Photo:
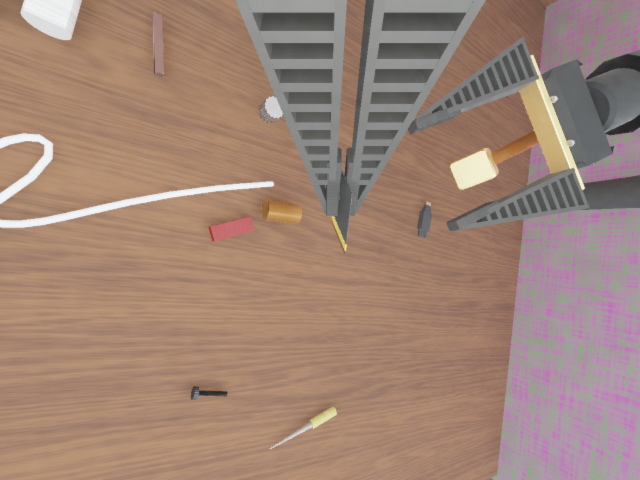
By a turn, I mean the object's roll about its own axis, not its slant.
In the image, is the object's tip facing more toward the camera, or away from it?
away

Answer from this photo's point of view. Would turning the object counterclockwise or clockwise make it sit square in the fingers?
clockwise
